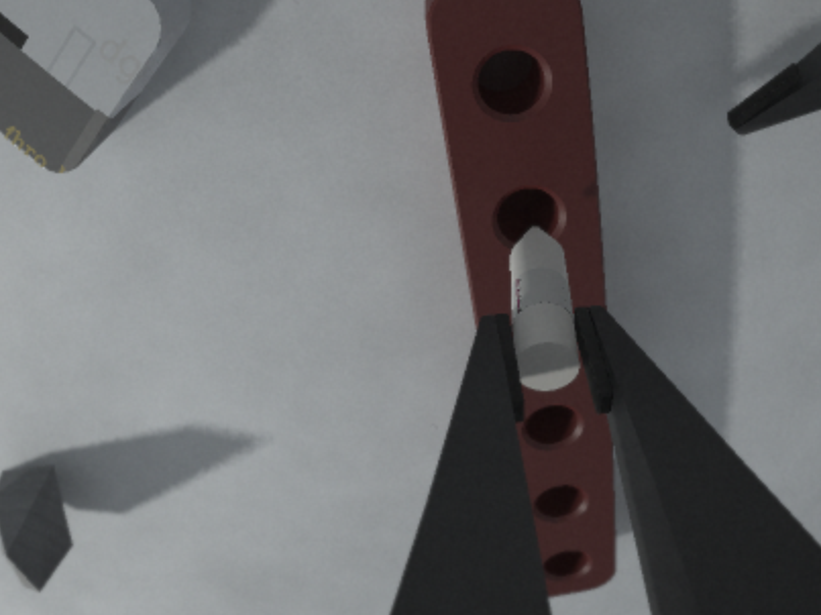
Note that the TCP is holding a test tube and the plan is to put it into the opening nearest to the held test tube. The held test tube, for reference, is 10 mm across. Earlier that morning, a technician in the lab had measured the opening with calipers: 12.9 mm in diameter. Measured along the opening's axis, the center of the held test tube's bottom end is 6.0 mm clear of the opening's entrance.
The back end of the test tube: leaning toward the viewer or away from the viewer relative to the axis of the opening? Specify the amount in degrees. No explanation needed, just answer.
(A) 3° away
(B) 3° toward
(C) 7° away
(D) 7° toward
A
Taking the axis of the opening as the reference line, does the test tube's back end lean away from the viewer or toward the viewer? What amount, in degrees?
3° away
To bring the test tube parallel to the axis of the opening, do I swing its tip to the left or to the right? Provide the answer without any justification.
left
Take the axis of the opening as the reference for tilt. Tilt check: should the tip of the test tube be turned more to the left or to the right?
left
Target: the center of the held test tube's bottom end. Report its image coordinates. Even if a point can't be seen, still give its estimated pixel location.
[535, 232]
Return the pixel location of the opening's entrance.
[529, 219]
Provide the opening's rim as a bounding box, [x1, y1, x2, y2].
[497, 190, 560, 247]
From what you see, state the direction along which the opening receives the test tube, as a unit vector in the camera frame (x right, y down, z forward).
[-0.08, -0.40, 0.91]
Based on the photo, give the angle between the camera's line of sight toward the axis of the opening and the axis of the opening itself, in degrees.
27
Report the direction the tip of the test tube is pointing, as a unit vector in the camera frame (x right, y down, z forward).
[0.03, -0.48, 0.88]
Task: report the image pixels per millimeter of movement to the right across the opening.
4.9
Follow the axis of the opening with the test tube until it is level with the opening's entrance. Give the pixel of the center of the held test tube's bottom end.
[530, 218]
